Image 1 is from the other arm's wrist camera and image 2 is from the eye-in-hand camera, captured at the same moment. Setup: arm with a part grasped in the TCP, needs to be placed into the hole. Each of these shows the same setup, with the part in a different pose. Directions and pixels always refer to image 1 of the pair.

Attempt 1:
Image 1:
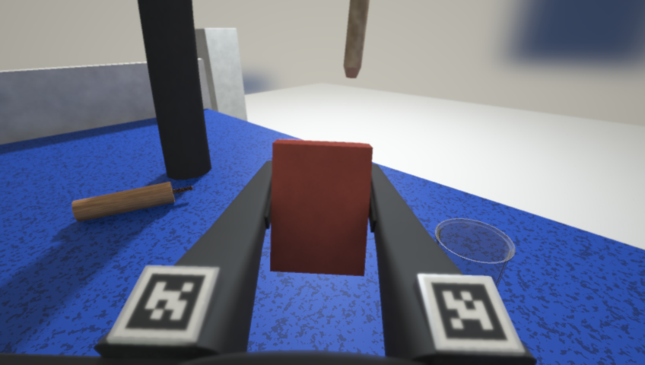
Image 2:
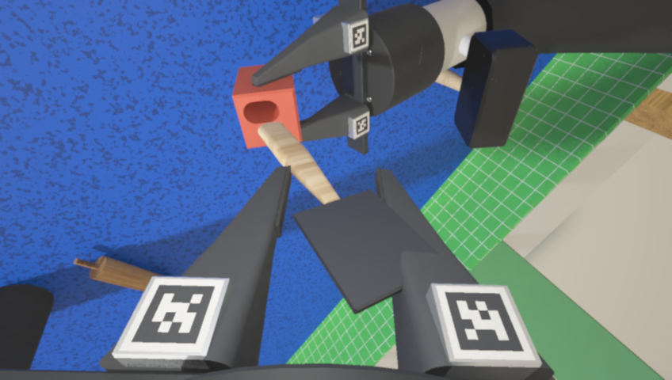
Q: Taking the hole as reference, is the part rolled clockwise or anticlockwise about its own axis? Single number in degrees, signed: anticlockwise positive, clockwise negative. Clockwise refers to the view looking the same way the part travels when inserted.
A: -5
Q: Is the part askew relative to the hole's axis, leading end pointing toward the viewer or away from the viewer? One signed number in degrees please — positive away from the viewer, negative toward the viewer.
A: +19
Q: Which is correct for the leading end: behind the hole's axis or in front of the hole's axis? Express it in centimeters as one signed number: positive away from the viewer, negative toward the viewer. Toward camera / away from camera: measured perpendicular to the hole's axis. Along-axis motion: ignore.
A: -0.5
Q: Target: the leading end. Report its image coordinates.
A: (351, 76)

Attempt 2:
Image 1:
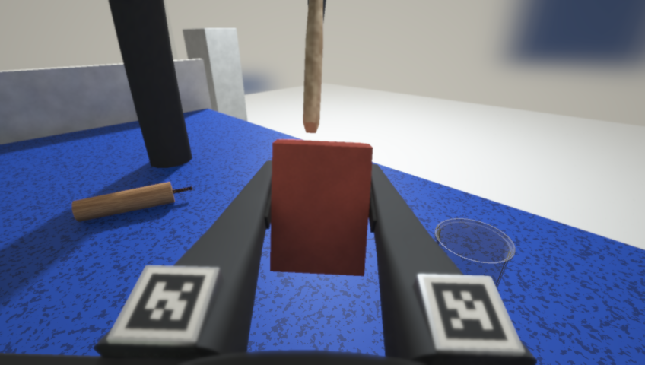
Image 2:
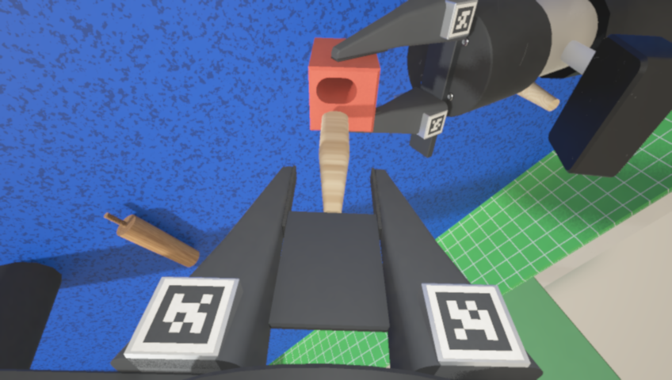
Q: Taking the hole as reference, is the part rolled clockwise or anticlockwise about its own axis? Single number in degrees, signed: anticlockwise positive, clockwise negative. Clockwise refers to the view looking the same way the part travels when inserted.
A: -1
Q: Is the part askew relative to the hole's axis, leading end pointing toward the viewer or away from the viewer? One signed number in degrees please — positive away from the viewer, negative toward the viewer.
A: 0
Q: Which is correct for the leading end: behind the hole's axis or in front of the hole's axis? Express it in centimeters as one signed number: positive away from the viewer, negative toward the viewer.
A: 0.0
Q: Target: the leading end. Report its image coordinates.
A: (311, 133)
